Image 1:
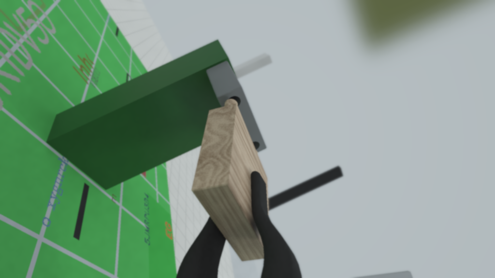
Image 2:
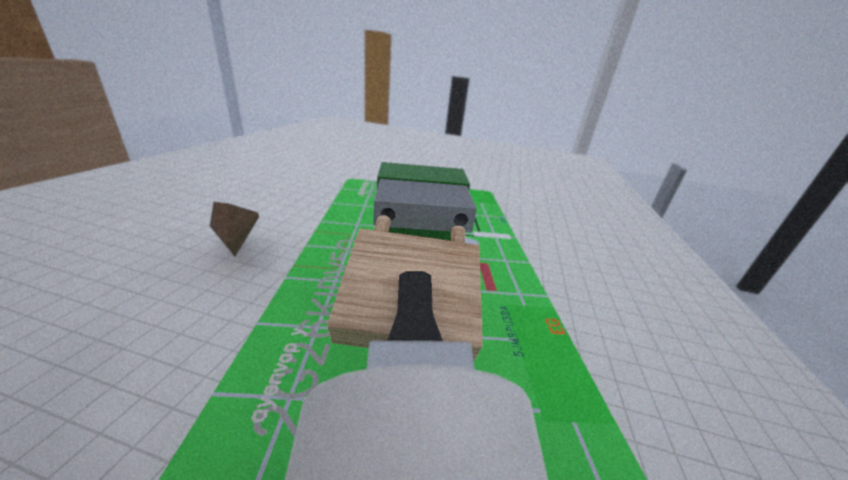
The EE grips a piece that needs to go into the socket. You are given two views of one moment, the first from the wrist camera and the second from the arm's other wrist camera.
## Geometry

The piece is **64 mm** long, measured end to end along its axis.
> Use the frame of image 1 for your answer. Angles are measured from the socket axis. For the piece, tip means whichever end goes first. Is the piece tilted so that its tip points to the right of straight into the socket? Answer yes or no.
yes
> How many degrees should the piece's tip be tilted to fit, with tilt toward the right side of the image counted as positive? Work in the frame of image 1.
-17.4°
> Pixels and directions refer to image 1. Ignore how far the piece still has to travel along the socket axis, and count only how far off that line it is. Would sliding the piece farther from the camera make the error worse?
No
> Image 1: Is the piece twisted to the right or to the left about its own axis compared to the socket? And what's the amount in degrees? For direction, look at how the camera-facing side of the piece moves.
right, 0.8°
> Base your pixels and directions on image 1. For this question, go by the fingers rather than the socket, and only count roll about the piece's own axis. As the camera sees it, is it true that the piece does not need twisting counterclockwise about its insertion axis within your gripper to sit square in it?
No
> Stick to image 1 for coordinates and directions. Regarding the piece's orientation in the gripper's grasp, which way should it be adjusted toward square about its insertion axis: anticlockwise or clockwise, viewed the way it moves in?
Anticlockwise
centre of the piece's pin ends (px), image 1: [242, 129]
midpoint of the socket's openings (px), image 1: [244, 125]
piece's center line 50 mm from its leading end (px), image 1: [237, 200]
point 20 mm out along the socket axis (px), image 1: [255, 147]
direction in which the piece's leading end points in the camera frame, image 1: [0.03, -0.66, 0.75]
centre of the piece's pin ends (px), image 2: [421, 224]
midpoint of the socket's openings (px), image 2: [424, 217]
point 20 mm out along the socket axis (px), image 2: [426, 236]
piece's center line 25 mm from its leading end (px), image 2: [415, 262]
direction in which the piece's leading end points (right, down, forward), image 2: [0.09, -0.72, 0.68]
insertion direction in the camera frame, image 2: [-0.03, -0.50, 0.87]
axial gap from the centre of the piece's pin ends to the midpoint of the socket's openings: 4.5 mm
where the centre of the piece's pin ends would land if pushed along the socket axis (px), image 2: [421, 220]
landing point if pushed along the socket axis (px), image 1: [240, 125]
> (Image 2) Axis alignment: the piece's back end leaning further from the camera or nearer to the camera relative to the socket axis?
further
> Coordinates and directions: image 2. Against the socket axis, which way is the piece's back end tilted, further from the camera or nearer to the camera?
further
